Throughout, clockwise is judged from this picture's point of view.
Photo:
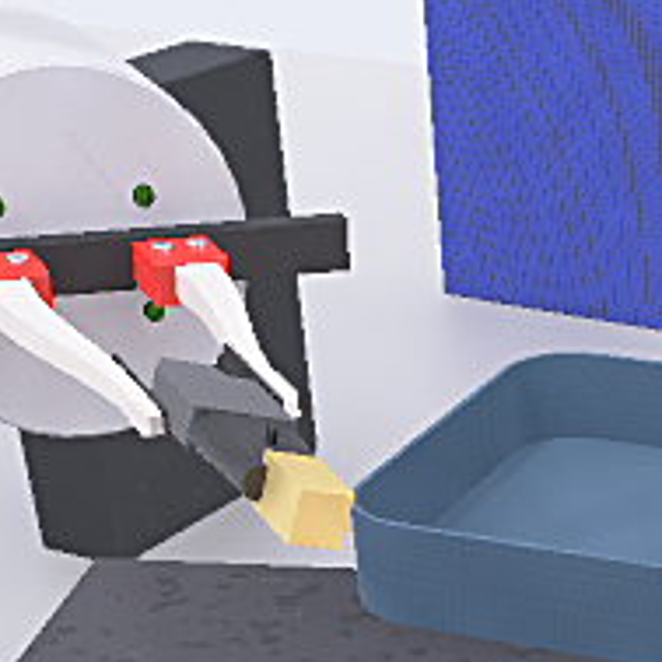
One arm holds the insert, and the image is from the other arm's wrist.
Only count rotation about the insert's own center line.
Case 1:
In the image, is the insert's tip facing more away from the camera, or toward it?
toward
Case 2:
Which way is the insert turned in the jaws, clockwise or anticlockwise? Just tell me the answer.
clockwise
